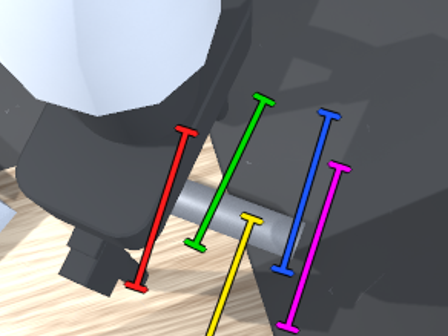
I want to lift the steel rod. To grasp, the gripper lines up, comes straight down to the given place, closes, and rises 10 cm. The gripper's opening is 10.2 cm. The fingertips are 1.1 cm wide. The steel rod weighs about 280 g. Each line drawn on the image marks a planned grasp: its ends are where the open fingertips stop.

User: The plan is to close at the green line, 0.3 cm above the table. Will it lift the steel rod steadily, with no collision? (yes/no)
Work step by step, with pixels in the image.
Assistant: Open fingertips: [195, 245] and [264, 99]
Way in: clear.
The fingers overlap it by 2.1 cm from their tips.
Width at the pads: 2.3 cm
Once gripped, the pads press on it about 10° from head-on.
Weight: about 280 g
Center of mass: [234, 217], 1.6 cm horizontally from the middle of where it's gripped
The pads can hold that.
Answer: yes
